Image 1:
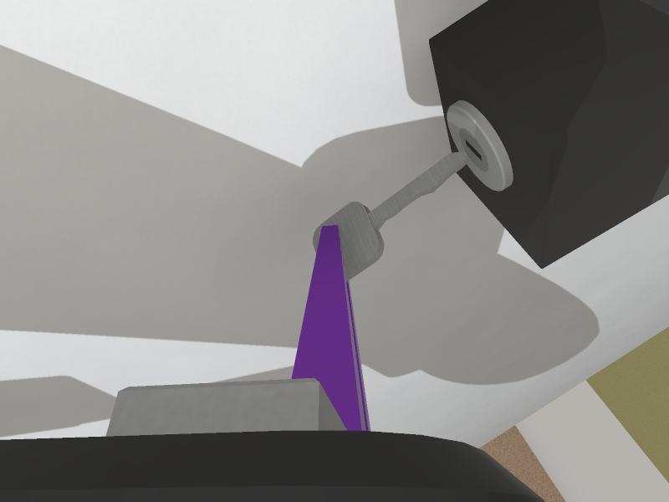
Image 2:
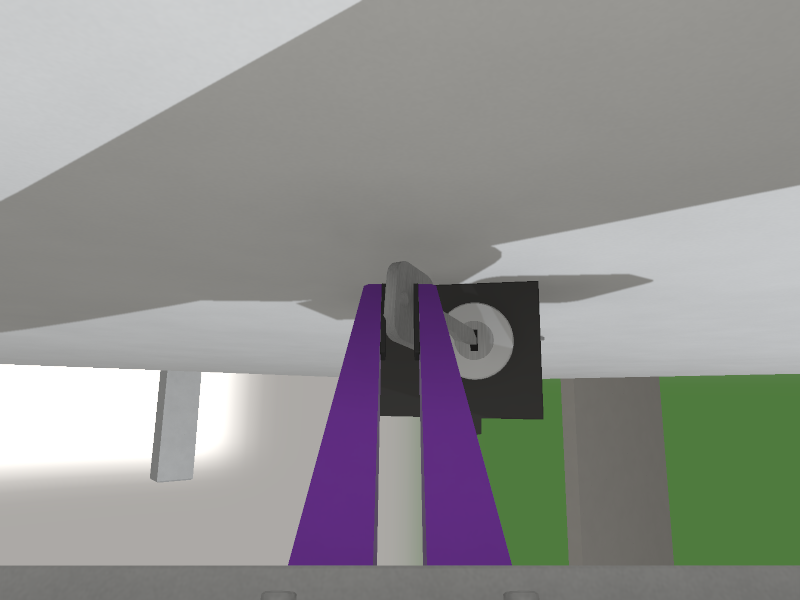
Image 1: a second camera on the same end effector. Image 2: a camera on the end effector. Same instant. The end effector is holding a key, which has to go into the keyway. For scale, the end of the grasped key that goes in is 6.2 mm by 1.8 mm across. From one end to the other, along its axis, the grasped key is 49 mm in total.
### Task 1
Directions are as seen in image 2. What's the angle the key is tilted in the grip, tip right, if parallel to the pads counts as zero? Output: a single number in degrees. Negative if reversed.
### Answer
31
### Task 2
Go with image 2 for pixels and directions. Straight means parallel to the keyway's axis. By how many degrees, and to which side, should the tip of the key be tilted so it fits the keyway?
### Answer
17° to the left
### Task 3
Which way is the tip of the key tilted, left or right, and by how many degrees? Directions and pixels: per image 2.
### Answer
Right, 17 degrees
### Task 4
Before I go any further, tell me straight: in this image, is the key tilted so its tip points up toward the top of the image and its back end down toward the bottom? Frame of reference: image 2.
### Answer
No
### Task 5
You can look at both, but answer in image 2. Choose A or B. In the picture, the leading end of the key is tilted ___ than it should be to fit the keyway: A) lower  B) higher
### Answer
A
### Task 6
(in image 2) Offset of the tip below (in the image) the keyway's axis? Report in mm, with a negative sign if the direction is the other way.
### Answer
0.6
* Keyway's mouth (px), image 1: [473, 150]
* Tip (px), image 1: [468, 155]
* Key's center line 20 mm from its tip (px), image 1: [401, 203]
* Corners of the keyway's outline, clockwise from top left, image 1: [465, 138], [481, 155], [481, 161], [466, 145]
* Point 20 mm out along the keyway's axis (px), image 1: [402, 194]
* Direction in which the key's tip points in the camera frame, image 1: [0.75, -0.53, -0.39]
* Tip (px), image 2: [473, 341]
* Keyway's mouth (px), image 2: [473, 340]
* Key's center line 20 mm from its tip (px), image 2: [445, 325]
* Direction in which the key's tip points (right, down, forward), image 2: [0.51, 0.29, 0.81]
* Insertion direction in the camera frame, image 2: [0.24, 0.18, 0.95]
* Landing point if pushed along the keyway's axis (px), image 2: [474, 342]
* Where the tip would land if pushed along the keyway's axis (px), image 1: [474, 151]
